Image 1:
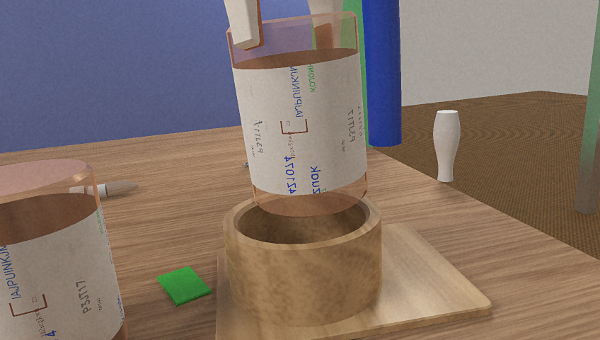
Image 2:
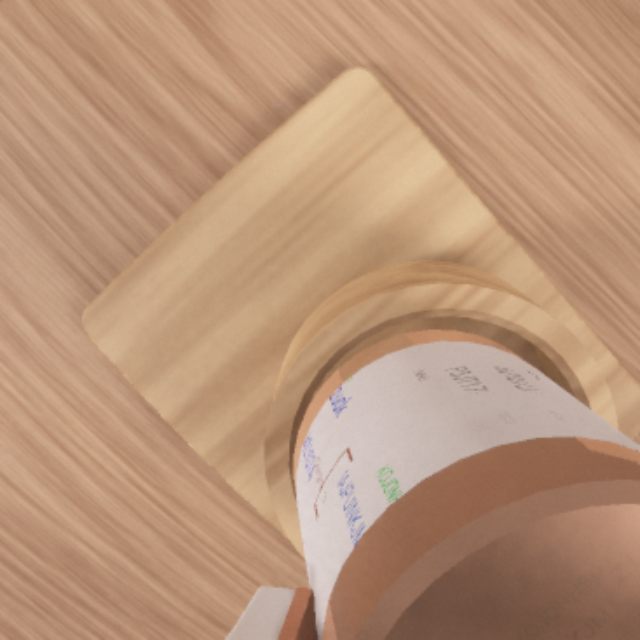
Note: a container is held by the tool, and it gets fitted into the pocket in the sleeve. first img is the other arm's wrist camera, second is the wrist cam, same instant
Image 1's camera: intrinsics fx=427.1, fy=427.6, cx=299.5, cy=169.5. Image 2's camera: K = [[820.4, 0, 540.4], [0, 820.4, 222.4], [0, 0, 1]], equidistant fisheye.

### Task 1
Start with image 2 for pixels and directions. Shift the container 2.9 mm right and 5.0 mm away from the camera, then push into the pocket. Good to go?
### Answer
Not yet. Tilt the container's tail end 5.1 degrees left, pivoting on its leading end. Then make that move, and guide it straight in.
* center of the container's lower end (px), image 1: (311, 193)
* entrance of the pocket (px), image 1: (301, 213)
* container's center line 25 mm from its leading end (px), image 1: (305, 145)
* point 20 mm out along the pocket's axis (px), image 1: (298, 174)
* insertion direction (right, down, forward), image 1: [0.07, 0.96, 0.28]
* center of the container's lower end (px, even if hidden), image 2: (431, 461)
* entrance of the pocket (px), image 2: (446, 461)
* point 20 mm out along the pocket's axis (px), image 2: (460, 499)
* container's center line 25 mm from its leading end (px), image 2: (461, 512)
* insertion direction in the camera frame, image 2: [-0.24, -0.08, 0.97]
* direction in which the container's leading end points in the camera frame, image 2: [-0.33, -0.08, 0.94]
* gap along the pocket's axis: 9.6 mm
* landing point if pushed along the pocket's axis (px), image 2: (426, 445)
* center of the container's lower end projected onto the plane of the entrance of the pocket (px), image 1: (312, 211)
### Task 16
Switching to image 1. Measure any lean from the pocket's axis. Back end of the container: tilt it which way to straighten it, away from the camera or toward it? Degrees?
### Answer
Away from the camera, 4.5°
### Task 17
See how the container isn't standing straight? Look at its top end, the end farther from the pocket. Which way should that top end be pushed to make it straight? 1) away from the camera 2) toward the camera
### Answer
1
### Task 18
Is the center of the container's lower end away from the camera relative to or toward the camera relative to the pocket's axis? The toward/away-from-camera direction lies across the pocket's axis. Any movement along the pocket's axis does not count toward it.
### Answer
away
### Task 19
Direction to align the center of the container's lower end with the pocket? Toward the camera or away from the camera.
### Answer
toward
